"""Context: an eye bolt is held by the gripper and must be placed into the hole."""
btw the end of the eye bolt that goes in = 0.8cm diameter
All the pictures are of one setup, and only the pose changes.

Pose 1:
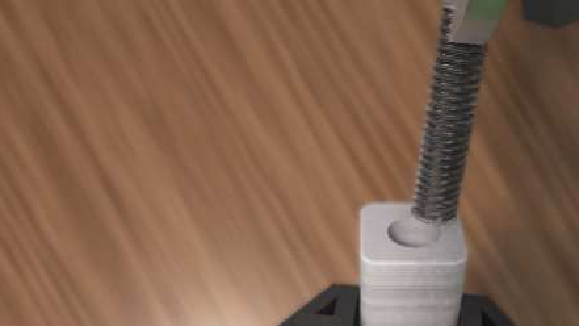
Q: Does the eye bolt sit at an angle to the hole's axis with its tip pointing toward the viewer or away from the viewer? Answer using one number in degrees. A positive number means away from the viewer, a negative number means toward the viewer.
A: -9

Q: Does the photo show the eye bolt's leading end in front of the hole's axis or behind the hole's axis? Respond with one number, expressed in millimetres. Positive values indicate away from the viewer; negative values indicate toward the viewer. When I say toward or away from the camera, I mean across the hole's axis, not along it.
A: +4
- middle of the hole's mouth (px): [414, 232]

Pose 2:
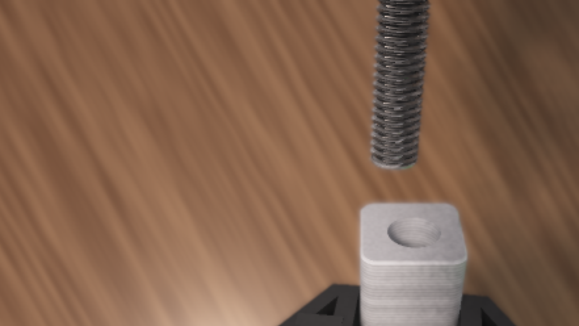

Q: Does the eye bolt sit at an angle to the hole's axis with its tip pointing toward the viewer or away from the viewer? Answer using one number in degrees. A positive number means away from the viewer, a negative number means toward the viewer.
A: -5

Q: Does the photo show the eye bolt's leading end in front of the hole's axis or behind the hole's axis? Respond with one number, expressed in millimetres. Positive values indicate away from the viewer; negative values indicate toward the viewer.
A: +6
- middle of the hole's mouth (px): [414, 232]

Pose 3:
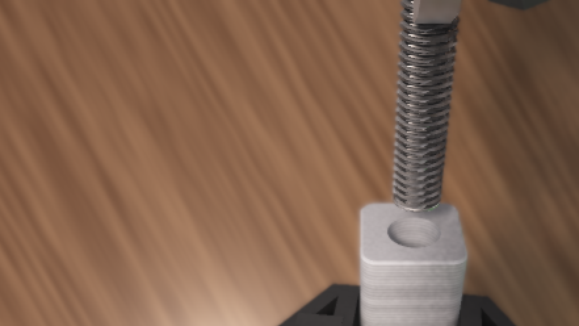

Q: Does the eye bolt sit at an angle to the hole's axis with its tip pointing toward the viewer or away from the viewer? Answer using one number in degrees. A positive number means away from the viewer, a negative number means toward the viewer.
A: 0

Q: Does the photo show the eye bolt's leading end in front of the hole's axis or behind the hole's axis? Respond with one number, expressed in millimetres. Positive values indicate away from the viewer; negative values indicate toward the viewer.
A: 0
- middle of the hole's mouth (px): [414, 232]
